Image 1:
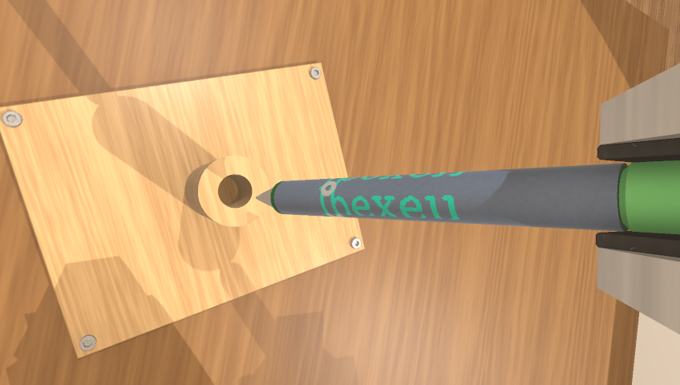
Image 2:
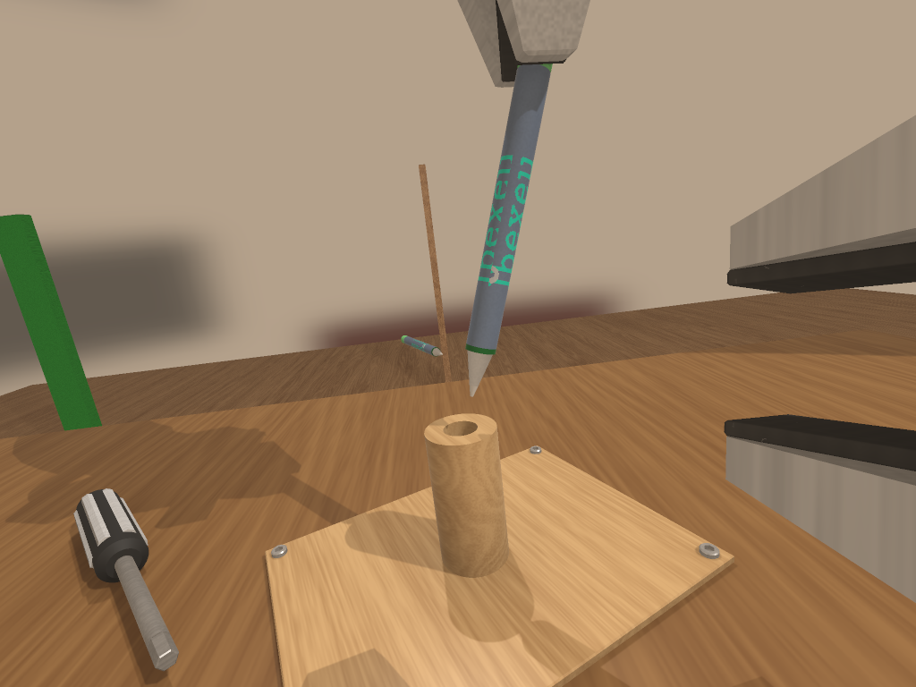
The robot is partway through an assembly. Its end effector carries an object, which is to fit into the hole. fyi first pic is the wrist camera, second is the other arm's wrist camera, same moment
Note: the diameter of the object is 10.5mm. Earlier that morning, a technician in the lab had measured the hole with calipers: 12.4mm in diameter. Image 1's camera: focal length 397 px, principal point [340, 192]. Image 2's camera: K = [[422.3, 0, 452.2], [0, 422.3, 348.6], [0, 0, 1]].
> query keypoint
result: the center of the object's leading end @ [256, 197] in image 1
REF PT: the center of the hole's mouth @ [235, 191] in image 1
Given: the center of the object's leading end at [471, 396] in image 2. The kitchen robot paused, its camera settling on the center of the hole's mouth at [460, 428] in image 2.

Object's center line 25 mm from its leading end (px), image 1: [301, 197]
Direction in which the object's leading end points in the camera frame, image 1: [-0.69, 0.01, 0.72]
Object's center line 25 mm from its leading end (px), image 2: [485, 325]
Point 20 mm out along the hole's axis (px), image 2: [454, 375]
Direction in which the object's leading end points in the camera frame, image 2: [-0.18, 0.97, 0.15]
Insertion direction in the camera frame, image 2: [0.11, 0.96, 0.24]
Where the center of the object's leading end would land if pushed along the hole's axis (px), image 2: [475, 427]
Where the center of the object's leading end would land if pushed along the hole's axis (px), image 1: [248, 196]

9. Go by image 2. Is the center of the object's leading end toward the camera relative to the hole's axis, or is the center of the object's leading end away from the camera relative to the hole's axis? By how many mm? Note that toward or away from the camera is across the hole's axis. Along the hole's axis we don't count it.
1.1 mm toward

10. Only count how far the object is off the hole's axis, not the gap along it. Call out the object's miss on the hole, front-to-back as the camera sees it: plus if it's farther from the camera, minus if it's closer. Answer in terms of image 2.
-1.1 mm

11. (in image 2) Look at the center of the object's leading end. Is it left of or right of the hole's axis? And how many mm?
5.2 mm right

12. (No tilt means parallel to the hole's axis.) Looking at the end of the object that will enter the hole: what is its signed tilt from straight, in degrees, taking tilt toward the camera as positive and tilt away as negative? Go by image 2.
5°

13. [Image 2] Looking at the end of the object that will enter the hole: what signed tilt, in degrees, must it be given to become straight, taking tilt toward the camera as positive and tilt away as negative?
-5°

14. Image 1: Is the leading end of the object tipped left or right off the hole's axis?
Left

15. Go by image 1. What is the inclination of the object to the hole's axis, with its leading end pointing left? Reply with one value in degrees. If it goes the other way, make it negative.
17

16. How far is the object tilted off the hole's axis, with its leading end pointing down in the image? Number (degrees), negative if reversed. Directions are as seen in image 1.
1

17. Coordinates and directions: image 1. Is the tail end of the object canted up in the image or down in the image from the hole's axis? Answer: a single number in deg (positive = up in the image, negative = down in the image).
1
